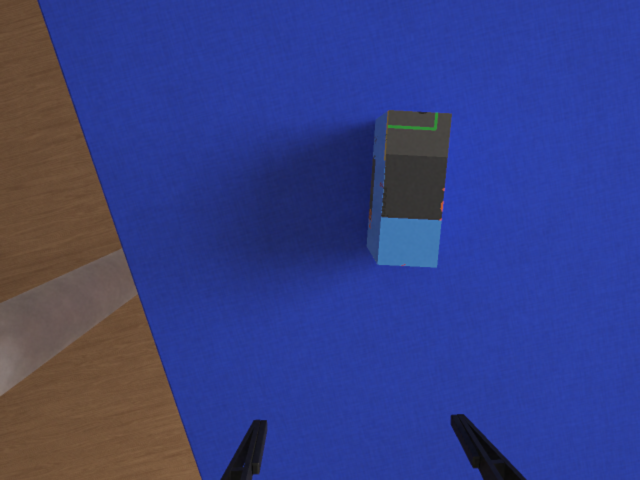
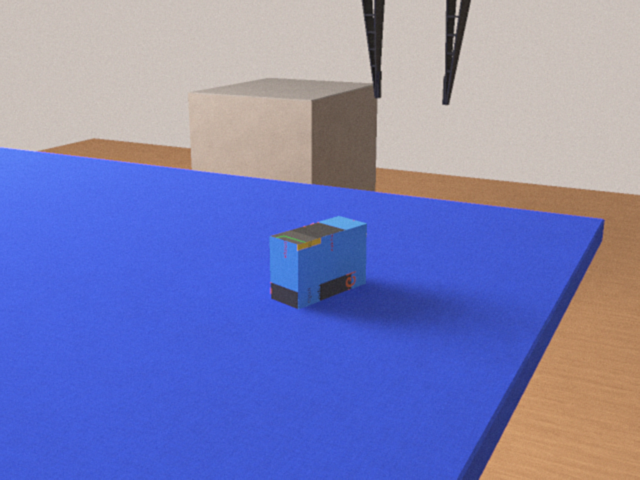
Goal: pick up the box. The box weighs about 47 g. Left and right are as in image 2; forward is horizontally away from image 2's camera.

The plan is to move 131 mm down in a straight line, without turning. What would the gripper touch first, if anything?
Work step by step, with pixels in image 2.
Path of the gripper's tip: (410, 101) to (405, 241)
Height above the table: 169 mm to 38 mm
Nothing is in the way.
Answer: Nothing
